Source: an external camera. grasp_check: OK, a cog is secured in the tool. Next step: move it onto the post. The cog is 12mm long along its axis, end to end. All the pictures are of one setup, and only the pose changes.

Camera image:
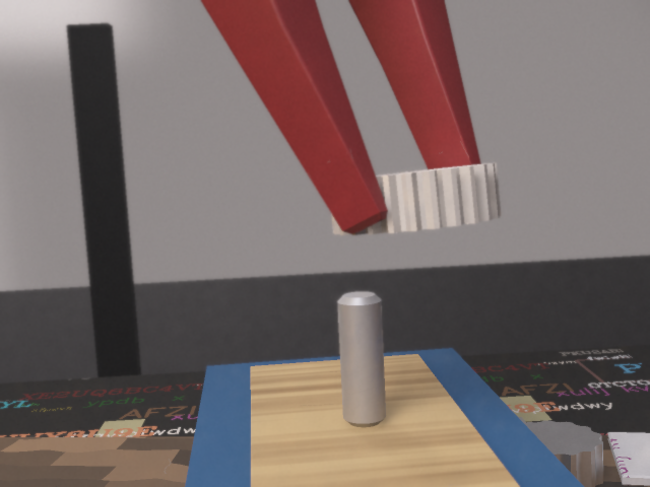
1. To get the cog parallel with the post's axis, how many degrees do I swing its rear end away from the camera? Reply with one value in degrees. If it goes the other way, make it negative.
-3

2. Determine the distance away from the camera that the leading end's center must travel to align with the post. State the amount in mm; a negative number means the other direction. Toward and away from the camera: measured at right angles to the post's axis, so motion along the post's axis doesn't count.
13.2

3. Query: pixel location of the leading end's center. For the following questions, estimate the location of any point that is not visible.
(416,224)

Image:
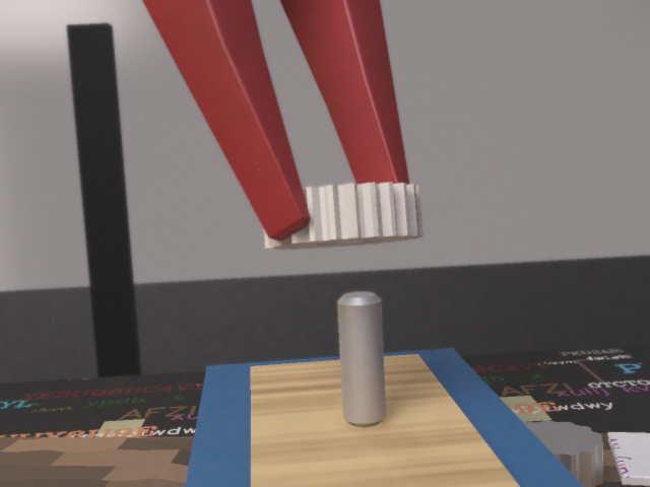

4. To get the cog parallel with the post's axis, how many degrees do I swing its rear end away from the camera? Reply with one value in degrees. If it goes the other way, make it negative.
-11

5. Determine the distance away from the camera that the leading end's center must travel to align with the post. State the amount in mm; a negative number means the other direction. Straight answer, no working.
4.1

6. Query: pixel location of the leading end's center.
(343,242)

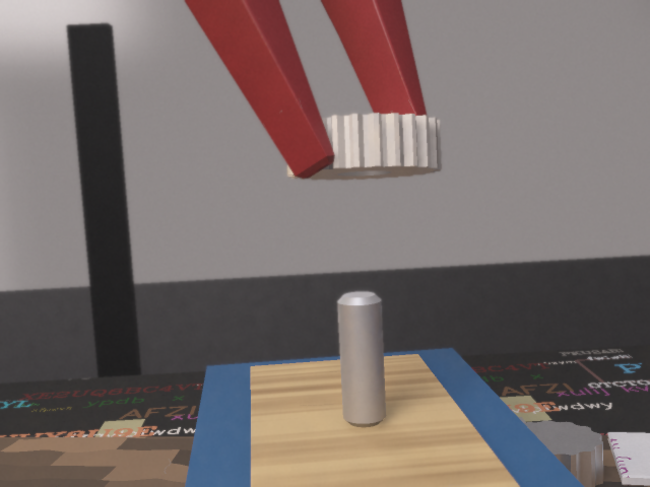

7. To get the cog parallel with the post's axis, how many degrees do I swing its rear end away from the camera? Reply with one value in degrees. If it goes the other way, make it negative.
-8

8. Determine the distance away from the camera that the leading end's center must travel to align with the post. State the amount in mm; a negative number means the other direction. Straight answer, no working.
-4.5

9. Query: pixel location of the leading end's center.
(364,173)

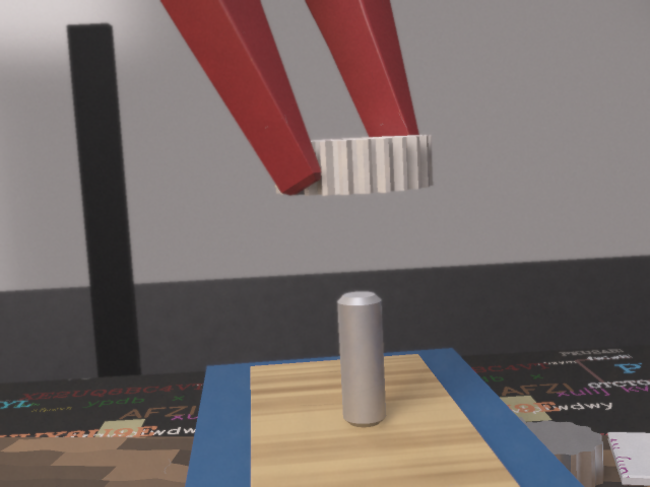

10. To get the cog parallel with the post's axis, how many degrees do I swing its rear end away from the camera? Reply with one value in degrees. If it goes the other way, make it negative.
0

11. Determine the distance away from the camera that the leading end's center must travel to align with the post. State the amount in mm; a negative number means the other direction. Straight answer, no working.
0.0

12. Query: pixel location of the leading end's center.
(354,188)
